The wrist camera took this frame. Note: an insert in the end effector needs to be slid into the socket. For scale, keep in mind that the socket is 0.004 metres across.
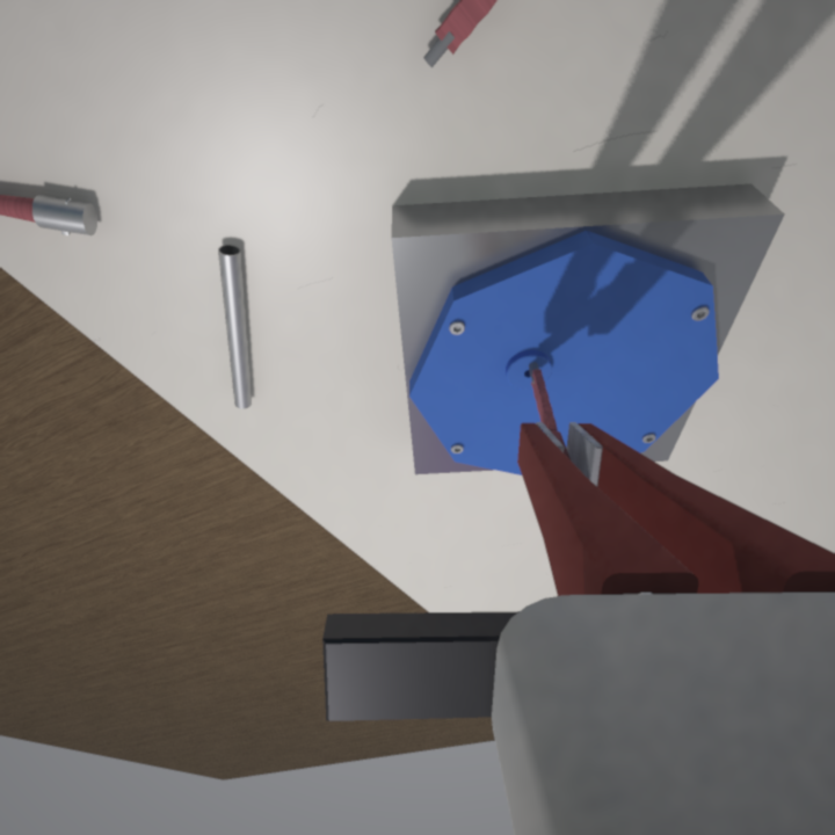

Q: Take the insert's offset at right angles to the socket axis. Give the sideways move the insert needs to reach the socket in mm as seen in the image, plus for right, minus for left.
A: -2.0 mm
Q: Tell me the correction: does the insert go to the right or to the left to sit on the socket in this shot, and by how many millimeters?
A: To the left, 2.0 millimeters
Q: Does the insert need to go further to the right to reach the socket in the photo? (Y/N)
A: N
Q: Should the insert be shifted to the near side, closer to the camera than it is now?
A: No
